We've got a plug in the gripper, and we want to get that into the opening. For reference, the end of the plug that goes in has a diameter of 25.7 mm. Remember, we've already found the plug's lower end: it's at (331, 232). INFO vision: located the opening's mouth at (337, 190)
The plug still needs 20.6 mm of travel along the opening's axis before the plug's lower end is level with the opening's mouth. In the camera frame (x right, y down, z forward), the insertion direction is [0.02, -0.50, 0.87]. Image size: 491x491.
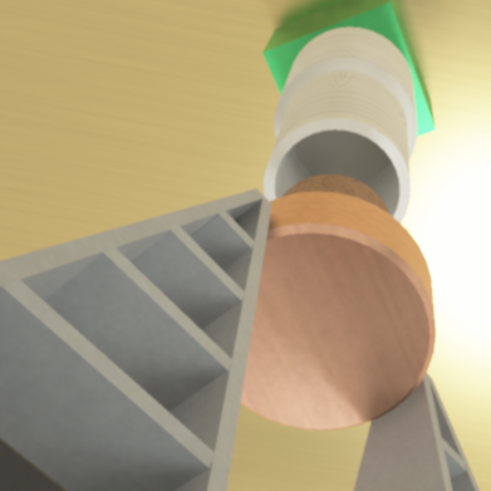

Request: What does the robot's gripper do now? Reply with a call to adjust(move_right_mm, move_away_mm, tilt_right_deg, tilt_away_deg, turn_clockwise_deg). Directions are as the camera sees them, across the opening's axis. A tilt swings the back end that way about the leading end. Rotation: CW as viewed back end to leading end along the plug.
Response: adjust(-0.1, -0.1, 0, 0, 0)
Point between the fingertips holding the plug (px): (328, 303)
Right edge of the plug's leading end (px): (392, 240)
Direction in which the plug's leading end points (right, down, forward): [0.02, -0.50, 0.87]
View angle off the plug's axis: 24.4 deg
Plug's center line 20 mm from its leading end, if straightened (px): (325, 281)
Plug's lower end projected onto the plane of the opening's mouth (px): (337, 191)
